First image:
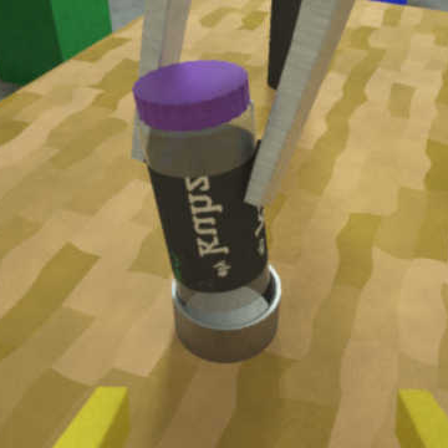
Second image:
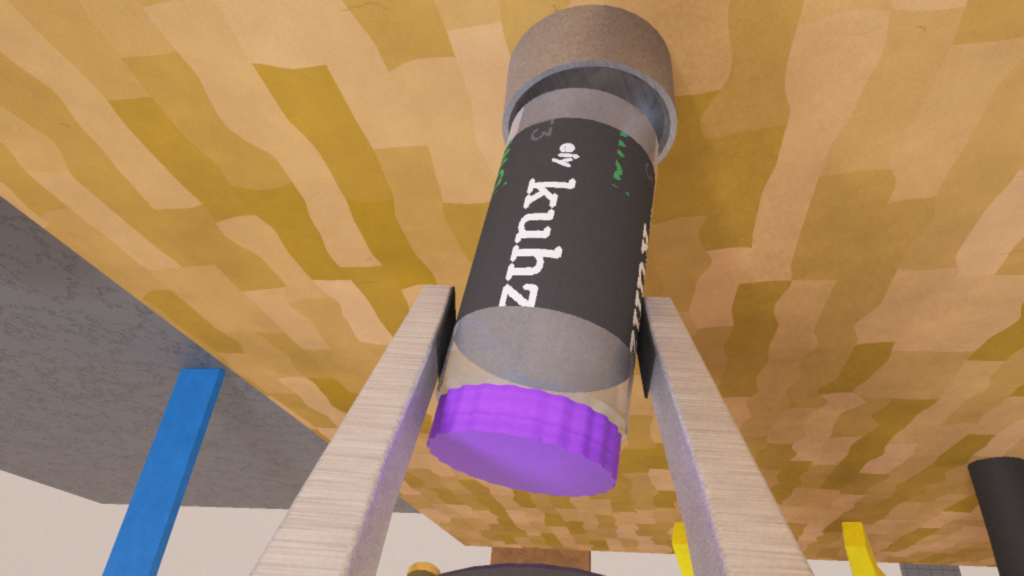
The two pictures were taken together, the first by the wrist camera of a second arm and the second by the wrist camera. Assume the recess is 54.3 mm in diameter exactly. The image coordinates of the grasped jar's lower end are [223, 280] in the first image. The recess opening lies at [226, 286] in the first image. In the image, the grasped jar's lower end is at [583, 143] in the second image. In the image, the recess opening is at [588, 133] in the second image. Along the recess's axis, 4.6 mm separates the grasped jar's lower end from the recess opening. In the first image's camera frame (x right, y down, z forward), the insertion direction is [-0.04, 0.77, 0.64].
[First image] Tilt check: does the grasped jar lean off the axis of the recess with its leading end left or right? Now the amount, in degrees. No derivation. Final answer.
7° right
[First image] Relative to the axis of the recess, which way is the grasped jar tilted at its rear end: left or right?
Left
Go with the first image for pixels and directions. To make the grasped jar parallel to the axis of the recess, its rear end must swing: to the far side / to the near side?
Near side
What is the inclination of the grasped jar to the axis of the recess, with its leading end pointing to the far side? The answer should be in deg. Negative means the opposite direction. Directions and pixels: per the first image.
-4
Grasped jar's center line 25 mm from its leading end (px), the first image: [217, 246]
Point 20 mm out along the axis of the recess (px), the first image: [226, 261]
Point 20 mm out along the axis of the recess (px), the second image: [587, 174]
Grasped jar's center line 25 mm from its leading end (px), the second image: [573, 196]
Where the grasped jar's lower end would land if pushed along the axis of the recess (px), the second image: [583, 134]
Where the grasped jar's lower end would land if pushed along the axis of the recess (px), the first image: [223, 286]
